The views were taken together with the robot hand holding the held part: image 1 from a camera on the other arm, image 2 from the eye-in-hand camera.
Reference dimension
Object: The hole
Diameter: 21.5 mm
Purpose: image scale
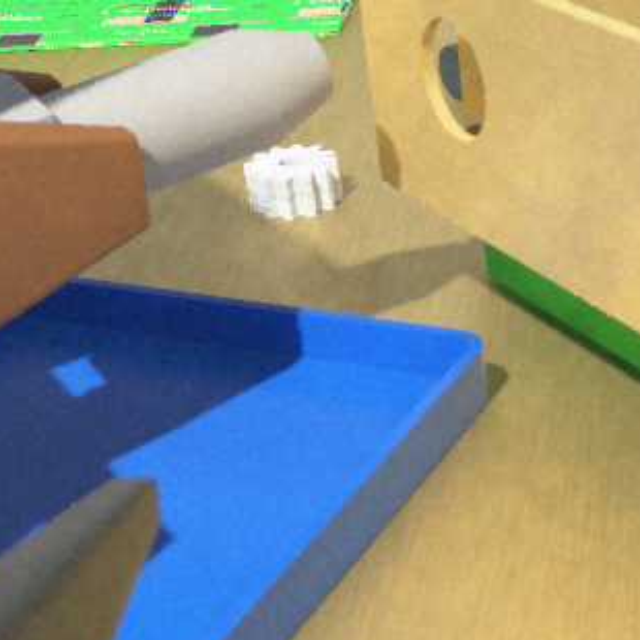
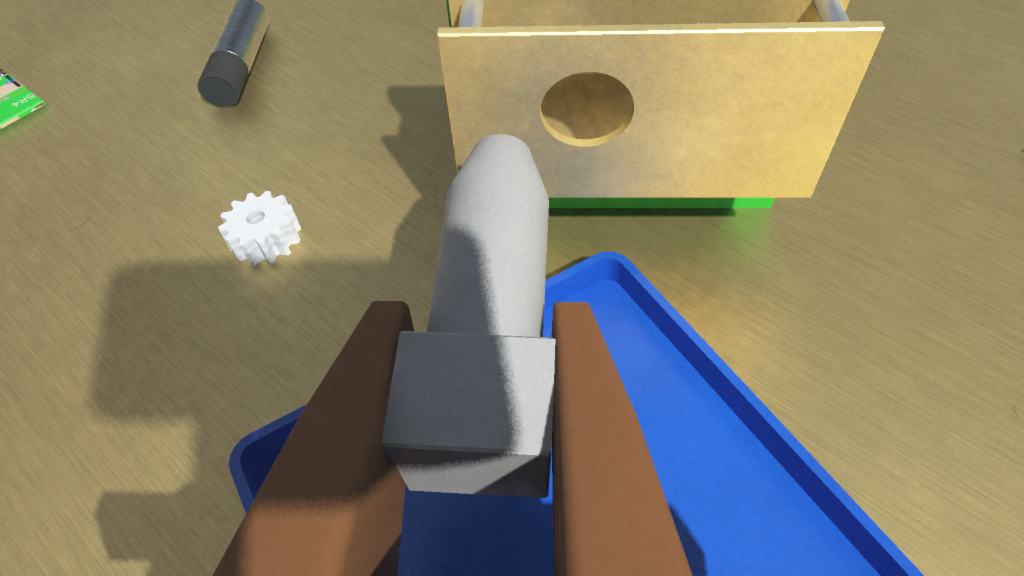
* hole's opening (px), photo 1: (452, 80)
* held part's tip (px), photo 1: (316, 65)
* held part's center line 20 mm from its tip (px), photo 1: (214, 102)
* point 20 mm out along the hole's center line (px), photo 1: (351, 109)
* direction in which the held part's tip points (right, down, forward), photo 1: [0.84, -0.41, 0.36]
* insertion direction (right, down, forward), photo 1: [0.83, -0.35, 0.43]
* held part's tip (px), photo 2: (502, 154)
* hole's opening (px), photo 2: (587, 111)
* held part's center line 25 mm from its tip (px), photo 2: (493, 250)
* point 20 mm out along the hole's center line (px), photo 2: (589, 172)
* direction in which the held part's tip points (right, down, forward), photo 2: [0.06, -0.85, 0.52]
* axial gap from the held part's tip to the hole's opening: 17 mm
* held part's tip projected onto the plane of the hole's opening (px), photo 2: (505, 104)
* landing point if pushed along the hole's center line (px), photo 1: (397, 43)

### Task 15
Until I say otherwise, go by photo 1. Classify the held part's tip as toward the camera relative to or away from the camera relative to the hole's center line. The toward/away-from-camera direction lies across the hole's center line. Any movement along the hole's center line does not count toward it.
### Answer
away

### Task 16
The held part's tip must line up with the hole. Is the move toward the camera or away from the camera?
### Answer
toward

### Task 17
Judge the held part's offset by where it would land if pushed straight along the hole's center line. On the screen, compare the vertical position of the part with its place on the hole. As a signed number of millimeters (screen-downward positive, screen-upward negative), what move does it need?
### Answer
+9 mm

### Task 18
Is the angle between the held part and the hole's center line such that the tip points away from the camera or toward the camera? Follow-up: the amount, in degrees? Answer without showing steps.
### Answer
3° toward

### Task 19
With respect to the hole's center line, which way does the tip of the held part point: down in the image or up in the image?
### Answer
up

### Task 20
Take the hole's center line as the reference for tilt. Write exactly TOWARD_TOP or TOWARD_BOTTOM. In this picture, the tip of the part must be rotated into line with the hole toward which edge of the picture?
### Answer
TOWARD_BOTTOM

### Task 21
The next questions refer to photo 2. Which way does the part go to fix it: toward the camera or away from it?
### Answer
Away from the camera, 2 mm.

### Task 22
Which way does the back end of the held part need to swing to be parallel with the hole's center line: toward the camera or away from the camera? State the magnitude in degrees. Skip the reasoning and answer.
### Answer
5° toward

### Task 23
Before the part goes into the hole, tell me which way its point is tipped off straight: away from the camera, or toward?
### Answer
Toward
